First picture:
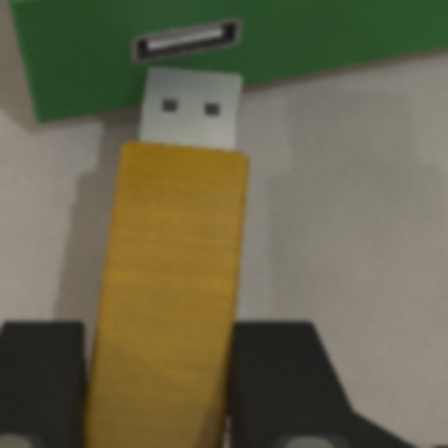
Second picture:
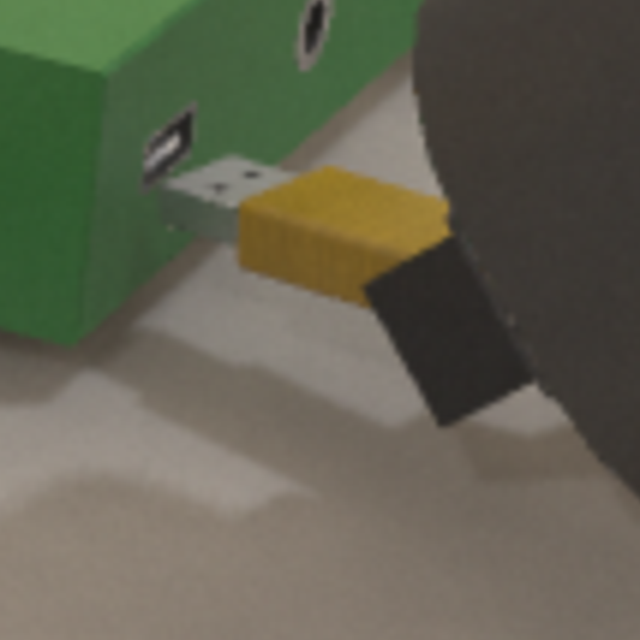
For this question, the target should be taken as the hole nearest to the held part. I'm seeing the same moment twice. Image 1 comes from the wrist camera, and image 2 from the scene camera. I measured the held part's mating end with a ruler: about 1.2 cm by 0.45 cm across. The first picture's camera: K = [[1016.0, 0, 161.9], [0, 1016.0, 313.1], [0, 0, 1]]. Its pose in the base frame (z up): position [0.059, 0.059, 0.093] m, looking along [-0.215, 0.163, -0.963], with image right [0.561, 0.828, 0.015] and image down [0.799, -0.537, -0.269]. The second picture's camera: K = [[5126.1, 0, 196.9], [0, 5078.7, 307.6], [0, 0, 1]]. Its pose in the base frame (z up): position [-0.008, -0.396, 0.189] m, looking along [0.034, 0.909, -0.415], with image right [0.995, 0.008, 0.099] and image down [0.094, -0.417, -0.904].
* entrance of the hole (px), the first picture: (186, 41)
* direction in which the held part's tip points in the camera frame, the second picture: [-0.76, -0.25, 0.60]
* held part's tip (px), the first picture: (194, 79)
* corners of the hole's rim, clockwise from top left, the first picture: (136, 39), (237, 21), (233, 43), (137, 61)
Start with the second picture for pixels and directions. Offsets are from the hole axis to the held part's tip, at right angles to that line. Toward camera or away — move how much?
2 mm toward the camera.
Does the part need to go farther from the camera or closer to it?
Closer to the camera, by 2 mm.
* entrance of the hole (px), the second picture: (168, 147)
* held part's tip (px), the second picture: (195, 188)
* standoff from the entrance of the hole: 3 mm
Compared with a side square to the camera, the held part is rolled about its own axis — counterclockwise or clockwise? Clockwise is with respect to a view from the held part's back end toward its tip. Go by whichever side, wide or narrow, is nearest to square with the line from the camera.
counterclockwise
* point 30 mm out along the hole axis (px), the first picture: (242, 263)
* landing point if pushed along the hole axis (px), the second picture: (166, 181)
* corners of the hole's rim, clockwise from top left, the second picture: (147, 144), (193, 106), (189, 150), (142, 190)
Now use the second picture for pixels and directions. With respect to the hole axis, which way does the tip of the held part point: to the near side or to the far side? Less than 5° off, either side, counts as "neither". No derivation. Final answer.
far side
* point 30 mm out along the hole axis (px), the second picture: (435, 214)
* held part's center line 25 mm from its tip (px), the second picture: (380, 246)
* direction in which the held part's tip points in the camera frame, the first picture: [0.11, -0.93, 0.36]
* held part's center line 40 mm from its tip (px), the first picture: (160, 374)
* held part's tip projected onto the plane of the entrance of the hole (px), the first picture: (189, 57)
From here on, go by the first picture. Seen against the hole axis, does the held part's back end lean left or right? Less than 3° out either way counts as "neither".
left
